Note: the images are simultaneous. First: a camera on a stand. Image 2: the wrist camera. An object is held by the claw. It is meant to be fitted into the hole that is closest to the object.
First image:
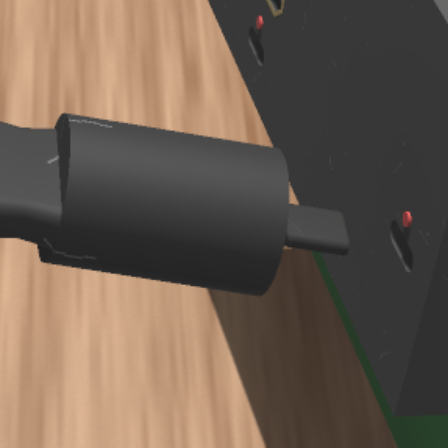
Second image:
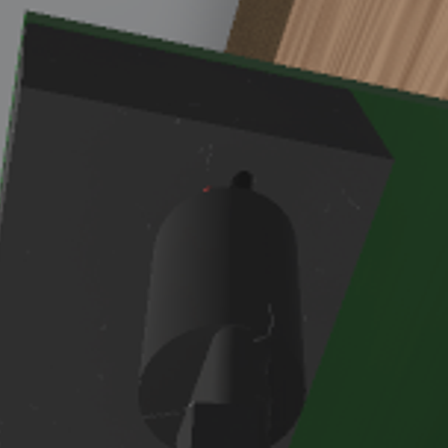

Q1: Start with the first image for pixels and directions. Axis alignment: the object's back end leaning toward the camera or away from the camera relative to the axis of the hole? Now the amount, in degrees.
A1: 2° away
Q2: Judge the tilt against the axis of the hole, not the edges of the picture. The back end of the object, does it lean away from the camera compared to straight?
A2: Yes
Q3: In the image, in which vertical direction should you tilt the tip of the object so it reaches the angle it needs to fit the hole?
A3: Up
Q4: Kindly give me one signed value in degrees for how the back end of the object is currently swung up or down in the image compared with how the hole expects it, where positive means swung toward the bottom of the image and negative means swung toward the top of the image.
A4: -10°
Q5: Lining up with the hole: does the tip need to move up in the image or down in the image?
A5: down
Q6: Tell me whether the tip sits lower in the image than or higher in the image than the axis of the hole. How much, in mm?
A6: 1.7 mm higher
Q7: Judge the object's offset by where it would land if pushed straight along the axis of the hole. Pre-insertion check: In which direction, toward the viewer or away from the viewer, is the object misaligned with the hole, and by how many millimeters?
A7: Toward the viewer, 3.2 mm
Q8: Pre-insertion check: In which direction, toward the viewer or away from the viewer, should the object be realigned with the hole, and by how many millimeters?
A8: Away from the viewer, 3.2 mm
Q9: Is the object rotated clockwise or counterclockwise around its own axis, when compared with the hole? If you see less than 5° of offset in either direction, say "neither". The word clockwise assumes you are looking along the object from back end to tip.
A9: neither
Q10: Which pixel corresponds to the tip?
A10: [343, 233]
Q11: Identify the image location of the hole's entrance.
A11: [401, 245]
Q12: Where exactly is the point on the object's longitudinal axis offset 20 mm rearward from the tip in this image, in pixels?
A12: [192, 209]
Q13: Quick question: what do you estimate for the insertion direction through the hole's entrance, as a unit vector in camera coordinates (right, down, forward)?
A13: [0.99, 0.00, 0.17]
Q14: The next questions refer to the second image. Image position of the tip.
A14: [226, 213]
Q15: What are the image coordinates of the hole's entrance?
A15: [238, 199]
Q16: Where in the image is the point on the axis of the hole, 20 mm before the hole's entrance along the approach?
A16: [259, 264]
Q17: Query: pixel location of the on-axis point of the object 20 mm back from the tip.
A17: [223, 300]
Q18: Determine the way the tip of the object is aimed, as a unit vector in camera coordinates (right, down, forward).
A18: [0.05, -0.70, 0.72]
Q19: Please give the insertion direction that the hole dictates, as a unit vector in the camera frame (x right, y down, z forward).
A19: [-0.08, -0.61, 0.79]
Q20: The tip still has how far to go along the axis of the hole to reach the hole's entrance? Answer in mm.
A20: 9.0 mm
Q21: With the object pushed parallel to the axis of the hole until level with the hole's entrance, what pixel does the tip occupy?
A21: [218, 186]
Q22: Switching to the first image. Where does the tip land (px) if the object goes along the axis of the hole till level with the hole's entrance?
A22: [410, 232]
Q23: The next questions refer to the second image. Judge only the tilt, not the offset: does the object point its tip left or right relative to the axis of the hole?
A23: right
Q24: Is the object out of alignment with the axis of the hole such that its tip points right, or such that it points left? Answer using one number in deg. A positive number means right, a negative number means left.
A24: 9
